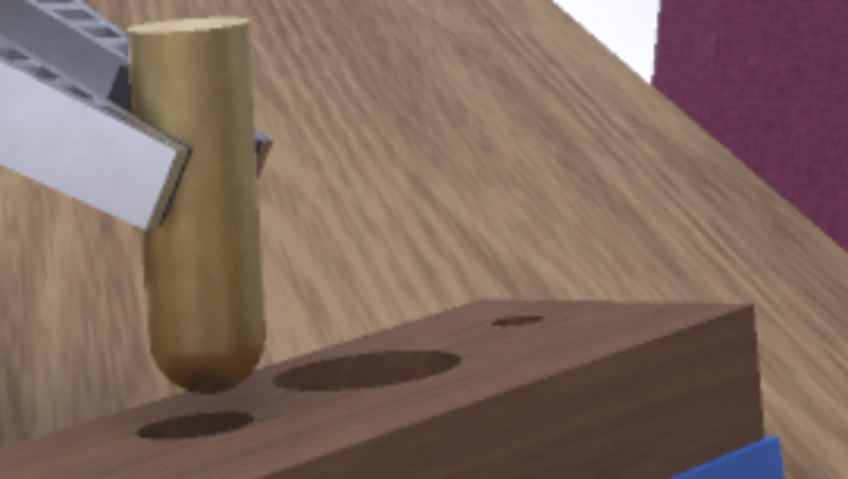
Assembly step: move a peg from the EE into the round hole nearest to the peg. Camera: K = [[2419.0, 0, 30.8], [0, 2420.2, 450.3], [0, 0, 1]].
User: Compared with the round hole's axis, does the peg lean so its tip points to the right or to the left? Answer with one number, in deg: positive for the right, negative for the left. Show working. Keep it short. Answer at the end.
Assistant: Tip at (210, 391)
50 mm back along its center line: (194, 141)
If it were straight, that would be at (178, 141)
The difference has a component of 16.0 px to the right
At about 5.15 px/mm, that's 16.0 / 5.15 = 3.1 mm
Its back end leans asin(3.1 / 50) = 4° that way, so its tip points to the left
Final answer: -4
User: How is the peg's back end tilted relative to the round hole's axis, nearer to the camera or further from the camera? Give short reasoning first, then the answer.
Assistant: If it were straight, the peg would be seen about 79° from end-on
It's seen about 76° from end-on
Its back end leans 79 - 76 = 3° nearer to the camera, so its tip points further from the camera
Final answer: nearer
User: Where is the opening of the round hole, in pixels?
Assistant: (195, 425)
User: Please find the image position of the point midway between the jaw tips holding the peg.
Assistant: (211, 184)
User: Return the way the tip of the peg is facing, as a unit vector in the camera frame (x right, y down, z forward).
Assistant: [0.08, 0.96, 0.26]
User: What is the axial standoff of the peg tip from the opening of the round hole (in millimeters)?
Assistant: 5.6 mm
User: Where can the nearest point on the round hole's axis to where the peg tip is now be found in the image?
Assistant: (191, 398)
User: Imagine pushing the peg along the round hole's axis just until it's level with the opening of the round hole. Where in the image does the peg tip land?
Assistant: (213, 418)
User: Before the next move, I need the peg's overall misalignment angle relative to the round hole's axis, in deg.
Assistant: 5 degrees
